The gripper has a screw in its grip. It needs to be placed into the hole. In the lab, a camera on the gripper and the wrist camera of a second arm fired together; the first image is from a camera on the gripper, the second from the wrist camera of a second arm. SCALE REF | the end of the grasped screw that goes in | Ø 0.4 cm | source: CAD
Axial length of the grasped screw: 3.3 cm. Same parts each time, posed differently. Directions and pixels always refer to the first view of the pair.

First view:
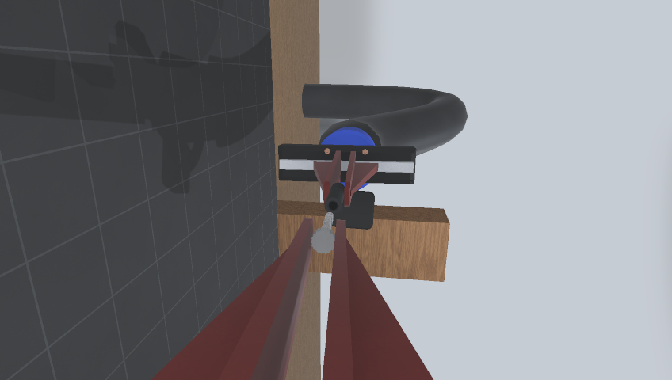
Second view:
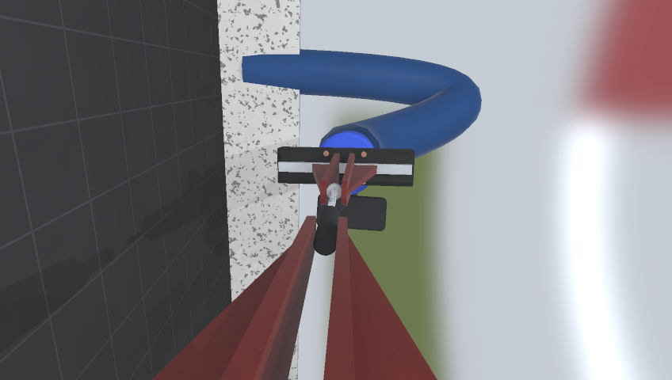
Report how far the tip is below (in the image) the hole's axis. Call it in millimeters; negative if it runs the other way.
0
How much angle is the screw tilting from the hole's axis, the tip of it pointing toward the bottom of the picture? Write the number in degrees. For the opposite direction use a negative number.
-2
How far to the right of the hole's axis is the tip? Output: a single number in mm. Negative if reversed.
0
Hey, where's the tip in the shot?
(329, 215)
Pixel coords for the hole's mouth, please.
(333, 206)

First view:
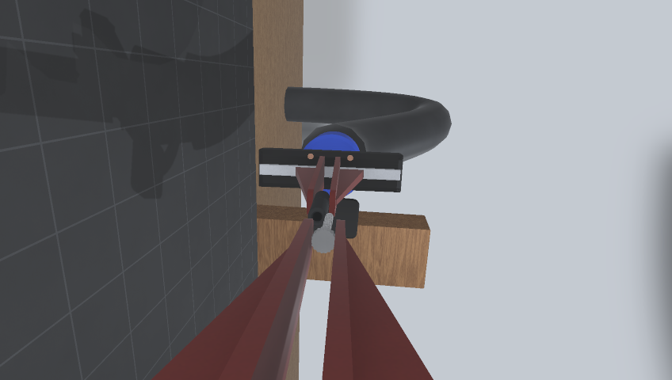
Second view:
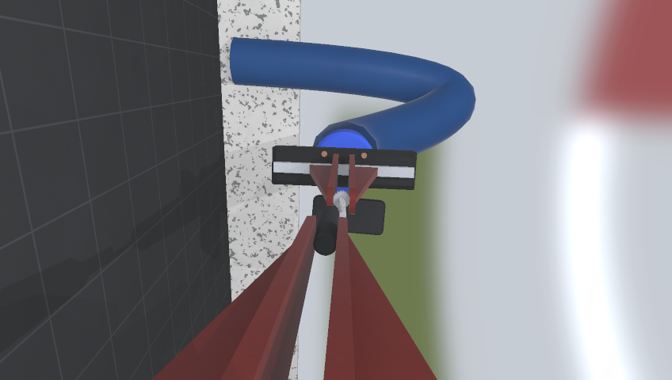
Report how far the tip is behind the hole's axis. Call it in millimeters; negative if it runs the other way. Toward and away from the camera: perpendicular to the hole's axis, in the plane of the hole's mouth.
-1
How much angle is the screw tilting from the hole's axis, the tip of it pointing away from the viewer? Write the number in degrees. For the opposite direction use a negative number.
-2
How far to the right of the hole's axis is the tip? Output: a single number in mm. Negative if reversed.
6
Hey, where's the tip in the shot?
(329, 216)
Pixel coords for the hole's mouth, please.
(317, 217)

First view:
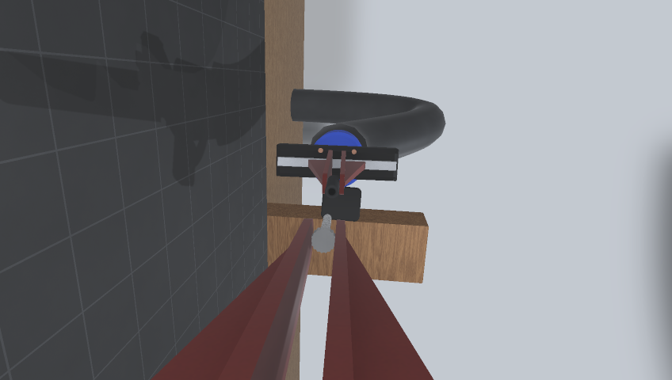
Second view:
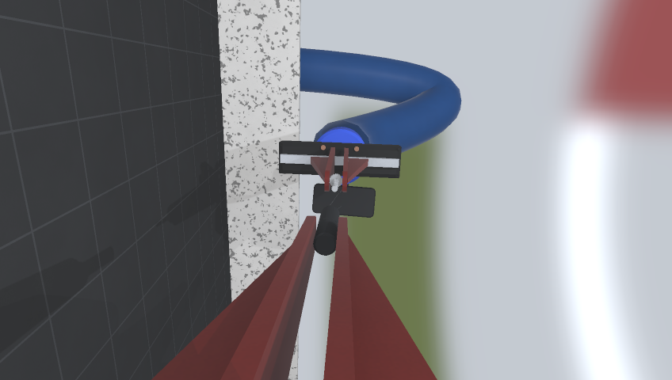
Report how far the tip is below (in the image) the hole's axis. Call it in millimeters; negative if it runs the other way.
0
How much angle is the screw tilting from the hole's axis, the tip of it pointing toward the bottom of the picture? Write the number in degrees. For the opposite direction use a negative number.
0
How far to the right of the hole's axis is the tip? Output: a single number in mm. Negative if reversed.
0
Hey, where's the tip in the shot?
(327, 218)
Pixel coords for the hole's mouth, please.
(331, 192)

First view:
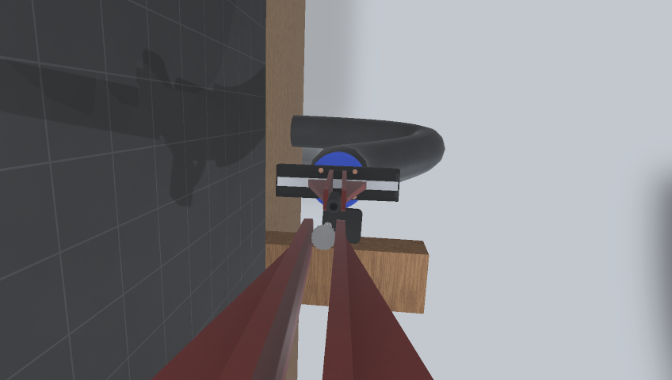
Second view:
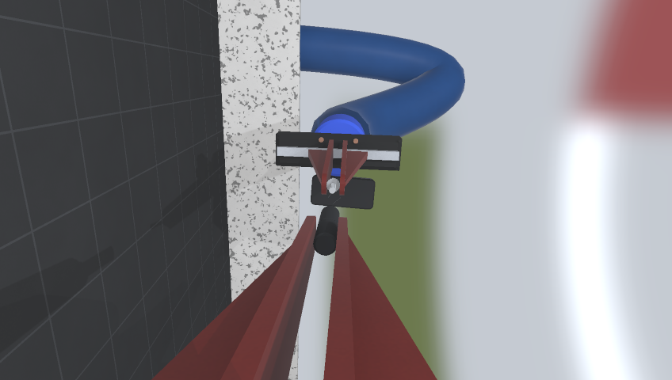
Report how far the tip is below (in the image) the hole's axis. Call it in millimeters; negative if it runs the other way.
1
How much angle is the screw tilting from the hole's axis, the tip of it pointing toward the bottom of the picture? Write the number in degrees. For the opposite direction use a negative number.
4
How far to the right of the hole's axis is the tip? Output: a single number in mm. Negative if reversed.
-1
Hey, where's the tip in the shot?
(327, 226)
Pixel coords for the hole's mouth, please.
(333, 206)
